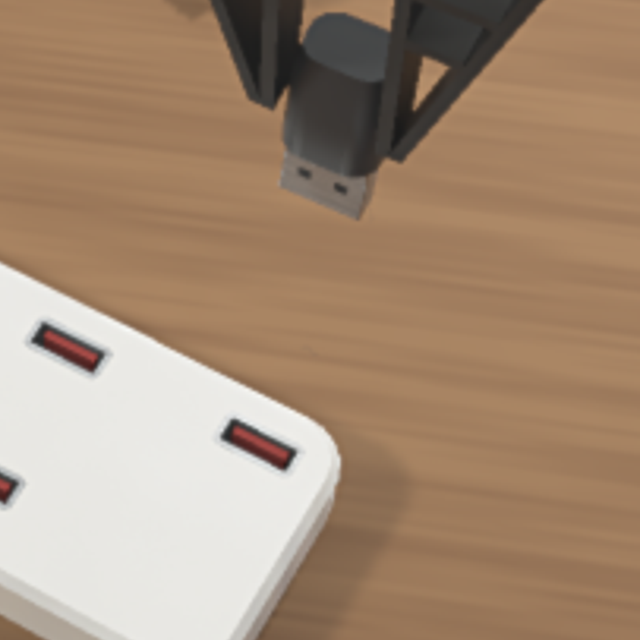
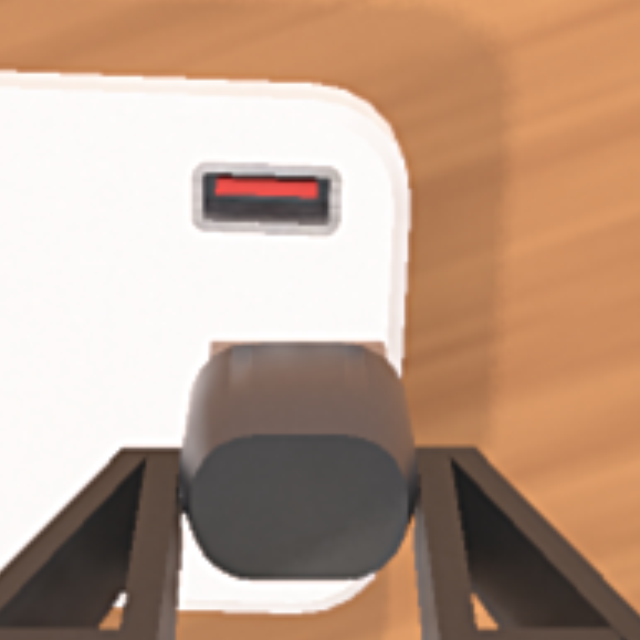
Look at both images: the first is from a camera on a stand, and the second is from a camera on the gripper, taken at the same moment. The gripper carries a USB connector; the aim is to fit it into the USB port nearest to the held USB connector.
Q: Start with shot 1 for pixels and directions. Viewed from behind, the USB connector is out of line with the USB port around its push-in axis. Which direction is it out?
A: Counterclockwise
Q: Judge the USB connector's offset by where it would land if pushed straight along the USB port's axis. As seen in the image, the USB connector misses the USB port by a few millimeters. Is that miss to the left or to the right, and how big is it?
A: To the right, 2.9 mm
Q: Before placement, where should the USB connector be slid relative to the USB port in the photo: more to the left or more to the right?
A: It should be slid more to the left.
